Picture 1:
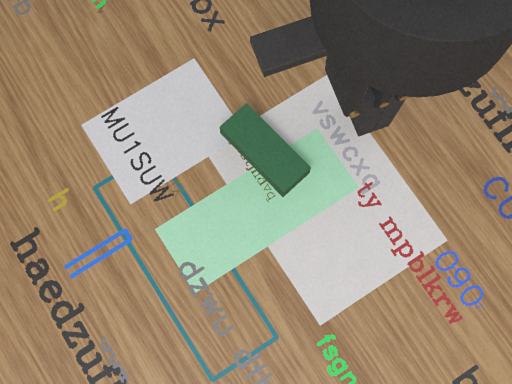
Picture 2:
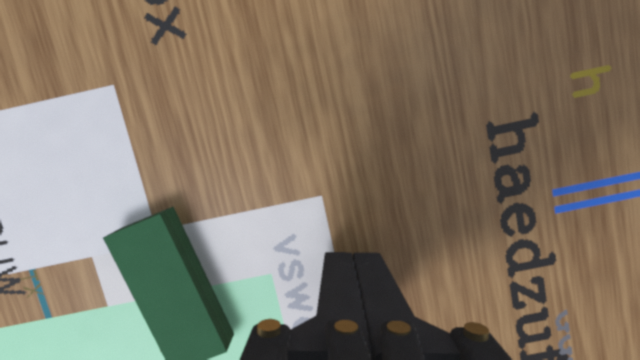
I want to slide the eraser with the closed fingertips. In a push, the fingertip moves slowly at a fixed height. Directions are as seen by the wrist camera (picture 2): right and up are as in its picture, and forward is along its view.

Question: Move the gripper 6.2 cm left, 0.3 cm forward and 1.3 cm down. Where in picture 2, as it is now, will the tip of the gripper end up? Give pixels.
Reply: (167, 320)

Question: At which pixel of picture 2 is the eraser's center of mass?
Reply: (172, 288)

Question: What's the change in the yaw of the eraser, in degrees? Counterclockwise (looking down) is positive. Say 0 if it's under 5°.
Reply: -33

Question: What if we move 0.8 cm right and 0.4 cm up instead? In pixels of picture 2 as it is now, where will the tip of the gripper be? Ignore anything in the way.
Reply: (377, 273)

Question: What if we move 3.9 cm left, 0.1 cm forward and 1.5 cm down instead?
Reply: (235, 329)

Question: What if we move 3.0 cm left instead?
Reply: (262, 286)

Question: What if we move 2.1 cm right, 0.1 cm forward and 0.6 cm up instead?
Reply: (415, 267)
